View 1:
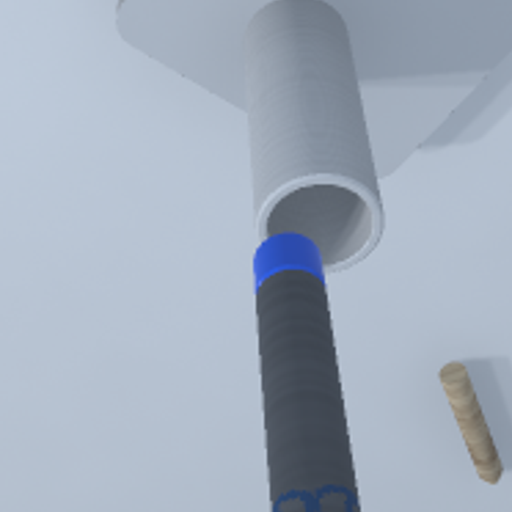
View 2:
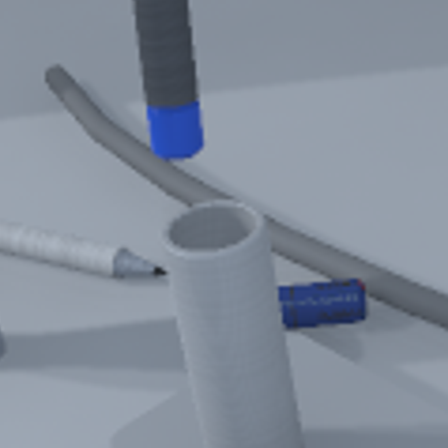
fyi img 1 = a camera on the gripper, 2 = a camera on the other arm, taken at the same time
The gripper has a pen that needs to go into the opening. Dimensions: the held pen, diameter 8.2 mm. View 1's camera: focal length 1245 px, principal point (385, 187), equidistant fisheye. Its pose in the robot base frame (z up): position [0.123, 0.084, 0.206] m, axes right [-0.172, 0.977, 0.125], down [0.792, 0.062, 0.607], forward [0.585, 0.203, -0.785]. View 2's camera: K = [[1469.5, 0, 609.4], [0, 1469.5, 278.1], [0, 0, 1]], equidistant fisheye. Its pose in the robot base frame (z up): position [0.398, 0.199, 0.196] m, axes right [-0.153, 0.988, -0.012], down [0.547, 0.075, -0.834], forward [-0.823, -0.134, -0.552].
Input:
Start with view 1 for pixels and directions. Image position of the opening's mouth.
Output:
(320, 227)
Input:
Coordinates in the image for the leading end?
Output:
(287, 257)
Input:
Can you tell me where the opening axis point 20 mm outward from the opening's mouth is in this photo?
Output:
(335, 335)
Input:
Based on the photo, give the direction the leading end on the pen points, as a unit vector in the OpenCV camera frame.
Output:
[-0.13, -0.50, 0.86]
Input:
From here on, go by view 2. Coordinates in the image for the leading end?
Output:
(179, 153)
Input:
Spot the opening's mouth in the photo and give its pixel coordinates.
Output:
(212, 226)
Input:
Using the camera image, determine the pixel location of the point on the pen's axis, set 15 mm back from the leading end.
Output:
(167, 59)
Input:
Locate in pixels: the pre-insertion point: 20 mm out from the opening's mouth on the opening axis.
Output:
(192, 109)
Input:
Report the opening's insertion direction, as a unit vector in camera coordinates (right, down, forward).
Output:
[0.01, 0.83, 0.55]
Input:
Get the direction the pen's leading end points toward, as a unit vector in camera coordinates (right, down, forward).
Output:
[0.01, 0.90, 0.44]
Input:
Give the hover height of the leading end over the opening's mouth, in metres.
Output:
0.010
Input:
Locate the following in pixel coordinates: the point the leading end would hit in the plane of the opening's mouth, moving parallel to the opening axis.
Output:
(189, 212)
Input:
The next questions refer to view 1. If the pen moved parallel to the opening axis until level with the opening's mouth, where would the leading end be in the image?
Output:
(281, 203)
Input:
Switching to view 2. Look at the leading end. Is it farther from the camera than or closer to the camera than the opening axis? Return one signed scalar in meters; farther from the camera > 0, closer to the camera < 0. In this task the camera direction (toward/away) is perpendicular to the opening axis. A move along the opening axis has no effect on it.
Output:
+0.006
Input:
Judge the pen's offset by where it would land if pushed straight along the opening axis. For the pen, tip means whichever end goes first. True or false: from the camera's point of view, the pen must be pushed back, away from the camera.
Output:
False
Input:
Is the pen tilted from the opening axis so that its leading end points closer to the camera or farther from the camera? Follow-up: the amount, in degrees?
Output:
7° closer
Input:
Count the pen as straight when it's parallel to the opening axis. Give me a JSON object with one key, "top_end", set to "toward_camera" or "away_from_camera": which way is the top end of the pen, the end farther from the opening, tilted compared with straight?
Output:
{"top_end": "away_from_camera"}
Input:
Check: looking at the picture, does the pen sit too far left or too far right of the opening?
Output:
Too far left
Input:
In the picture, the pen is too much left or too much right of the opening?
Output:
Too much left
